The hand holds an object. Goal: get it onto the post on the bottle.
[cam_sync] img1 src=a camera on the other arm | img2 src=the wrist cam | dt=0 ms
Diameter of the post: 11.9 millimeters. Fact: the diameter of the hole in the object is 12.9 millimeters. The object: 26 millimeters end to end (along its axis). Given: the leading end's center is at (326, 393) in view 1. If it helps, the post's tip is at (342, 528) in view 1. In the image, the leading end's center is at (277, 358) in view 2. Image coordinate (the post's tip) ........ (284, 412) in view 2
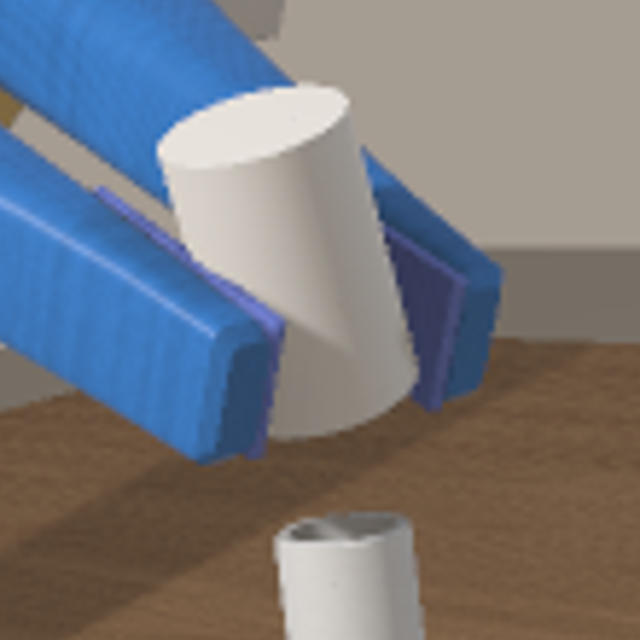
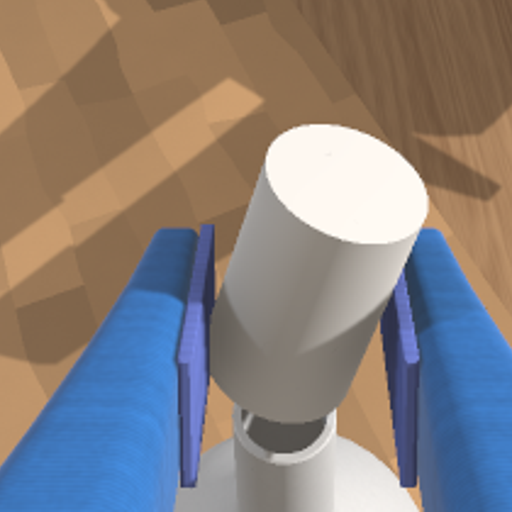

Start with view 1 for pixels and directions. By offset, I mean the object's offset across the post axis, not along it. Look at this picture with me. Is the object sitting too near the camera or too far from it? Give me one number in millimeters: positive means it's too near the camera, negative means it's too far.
-1 mm
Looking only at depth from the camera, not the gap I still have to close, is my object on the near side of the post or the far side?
It's on the far side.
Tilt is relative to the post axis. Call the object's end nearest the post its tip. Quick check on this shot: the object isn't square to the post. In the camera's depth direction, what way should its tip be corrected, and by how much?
Toward the camera, 15.7°
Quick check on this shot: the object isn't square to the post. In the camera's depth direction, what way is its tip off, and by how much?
Away from the camera, 15.7°
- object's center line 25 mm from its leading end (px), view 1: (254, 132)
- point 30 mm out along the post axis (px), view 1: (301, 187)
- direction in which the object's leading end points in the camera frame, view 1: [0.26, 0.89, 0.38]
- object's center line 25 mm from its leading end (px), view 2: (345, 185)
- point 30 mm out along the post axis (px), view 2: (282, 242)
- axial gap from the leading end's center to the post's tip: 12 mm
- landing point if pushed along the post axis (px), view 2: (278, 419)
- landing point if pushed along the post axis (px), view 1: (342, 525)
